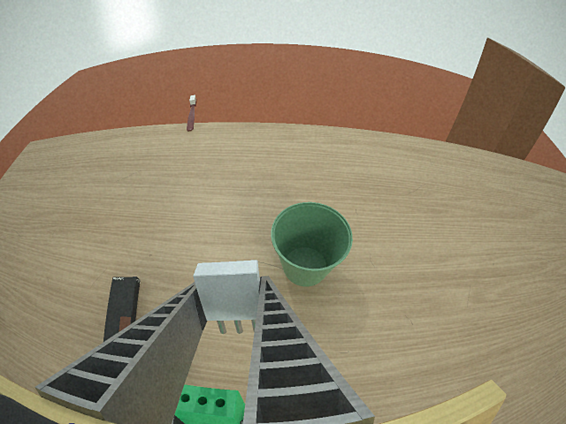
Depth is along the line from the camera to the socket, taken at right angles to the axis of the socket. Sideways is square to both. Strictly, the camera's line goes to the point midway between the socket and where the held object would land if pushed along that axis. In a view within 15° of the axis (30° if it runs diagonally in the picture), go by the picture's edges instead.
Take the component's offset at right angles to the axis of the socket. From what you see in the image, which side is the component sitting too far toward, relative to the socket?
The right
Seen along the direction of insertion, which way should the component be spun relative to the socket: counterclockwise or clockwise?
It should be spun clockwise.
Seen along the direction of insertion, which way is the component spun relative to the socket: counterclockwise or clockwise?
It's spun counterclockwise.
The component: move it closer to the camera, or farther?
Closer
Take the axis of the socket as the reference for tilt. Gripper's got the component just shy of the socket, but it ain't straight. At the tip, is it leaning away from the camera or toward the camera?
Toward
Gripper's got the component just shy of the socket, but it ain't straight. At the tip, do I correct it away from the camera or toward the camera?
Away
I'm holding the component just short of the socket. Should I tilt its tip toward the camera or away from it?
Away from the camera.
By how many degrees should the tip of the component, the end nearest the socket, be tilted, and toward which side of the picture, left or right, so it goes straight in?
3° to the right
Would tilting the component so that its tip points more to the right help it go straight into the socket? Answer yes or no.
yes
